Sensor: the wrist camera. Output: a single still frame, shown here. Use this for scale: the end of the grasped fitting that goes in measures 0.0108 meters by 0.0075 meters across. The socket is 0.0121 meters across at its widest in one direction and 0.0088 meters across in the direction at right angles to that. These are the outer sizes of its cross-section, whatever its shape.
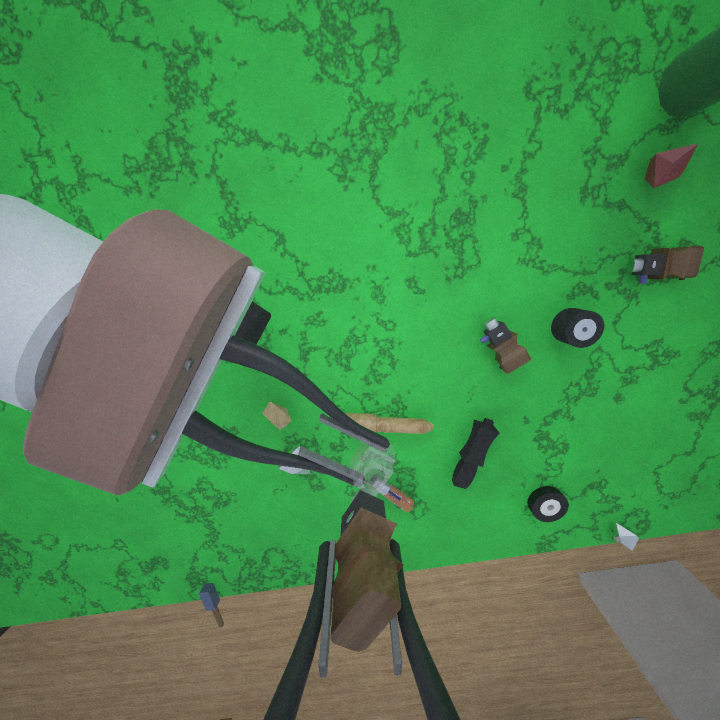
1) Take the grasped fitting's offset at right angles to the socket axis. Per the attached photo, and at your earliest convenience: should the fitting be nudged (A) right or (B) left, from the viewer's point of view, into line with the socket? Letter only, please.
A
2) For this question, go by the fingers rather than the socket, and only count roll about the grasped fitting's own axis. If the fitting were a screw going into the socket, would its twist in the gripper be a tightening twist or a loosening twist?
It would be a tightening twist of 31 degrees.
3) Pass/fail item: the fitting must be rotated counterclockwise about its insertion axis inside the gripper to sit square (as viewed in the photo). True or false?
True
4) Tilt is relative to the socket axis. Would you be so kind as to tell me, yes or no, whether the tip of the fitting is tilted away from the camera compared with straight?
No
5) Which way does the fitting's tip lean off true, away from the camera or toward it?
Toward
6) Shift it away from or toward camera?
Toward
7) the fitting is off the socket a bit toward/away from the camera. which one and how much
away, 1.1 mm
